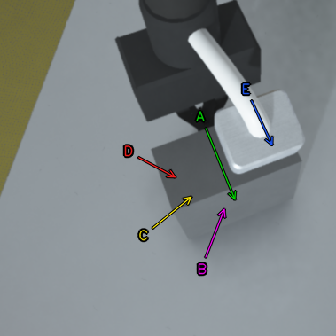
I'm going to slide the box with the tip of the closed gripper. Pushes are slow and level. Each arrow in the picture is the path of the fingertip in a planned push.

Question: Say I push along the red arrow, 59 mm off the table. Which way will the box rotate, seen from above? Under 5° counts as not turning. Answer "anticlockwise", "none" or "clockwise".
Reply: anticlockwise
